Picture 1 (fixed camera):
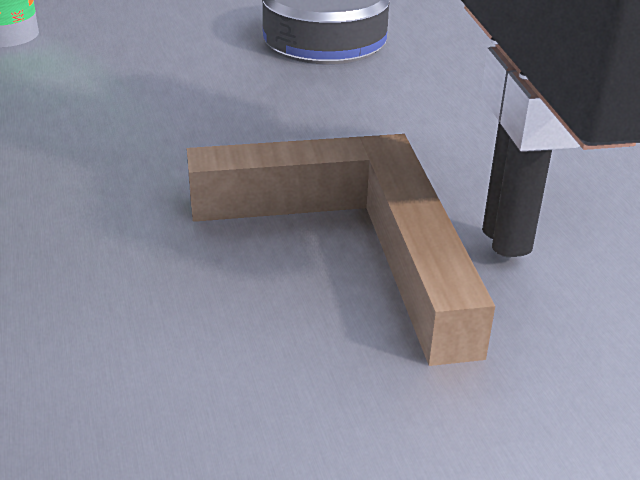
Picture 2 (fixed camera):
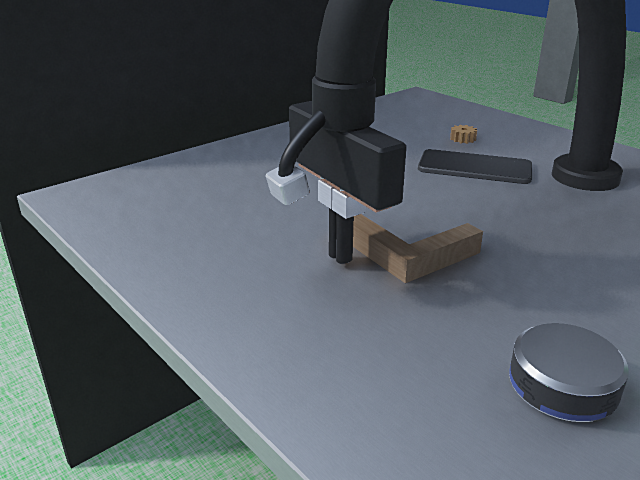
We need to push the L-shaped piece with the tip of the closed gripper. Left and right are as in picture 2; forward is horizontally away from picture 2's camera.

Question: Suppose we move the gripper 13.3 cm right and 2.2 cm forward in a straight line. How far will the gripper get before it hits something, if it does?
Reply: About 2.5 cm
